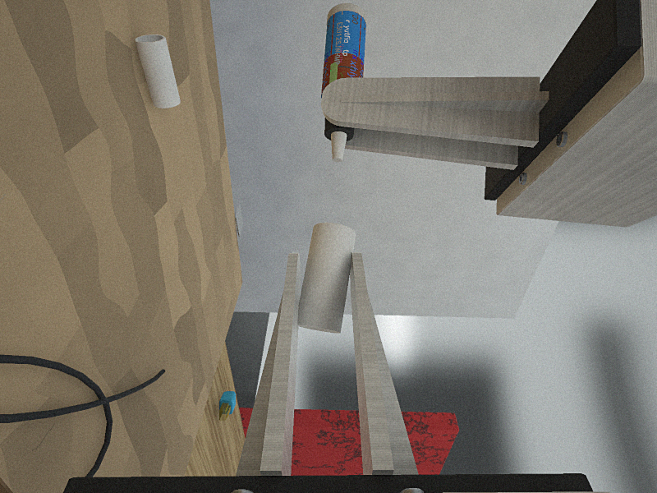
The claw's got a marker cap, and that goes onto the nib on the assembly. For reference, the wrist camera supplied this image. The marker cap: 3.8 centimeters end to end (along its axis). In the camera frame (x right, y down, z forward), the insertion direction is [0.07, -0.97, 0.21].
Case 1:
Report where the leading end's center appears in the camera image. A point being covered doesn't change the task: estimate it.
(334, 230)
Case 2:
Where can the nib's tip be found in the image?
(337, 160)
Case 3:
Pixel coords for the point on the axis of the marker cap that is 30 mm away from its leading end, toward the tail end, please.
(321, 306)
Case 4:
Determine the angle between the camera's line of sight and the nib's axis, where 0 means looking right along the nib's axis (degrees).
66°
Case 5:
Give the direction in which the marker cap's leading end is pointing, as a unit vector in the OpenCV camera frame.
[0.17, -0.94, 0.29]
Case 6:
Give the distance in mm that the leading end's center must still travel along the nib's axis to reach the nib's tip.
28.1 mm
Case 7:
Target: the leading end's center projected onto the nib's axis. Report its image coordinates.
(332, 228)
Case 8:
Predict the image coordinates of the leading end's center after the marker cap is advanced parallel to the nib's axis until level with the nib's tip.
(339, 162)
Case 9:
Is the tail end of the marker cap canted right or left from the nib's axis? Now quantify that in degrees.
left, 6°
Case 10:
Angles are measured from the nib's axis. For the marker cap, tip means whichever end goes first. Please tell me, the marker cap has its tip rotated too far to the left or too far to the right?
Too far to the right.
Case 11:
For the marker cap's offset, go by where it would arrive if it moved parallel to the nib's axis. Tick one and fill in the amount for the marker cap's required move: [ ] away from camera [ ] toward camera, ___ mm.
Toward camera, 2.3 mm
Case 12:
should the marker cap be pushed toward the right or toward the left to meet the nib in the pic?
toward the left
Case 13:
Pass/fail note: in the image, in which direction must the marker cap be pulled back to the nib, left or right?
Left
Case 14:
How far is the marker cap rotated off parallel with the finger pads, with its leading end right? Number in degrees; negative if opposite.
+10
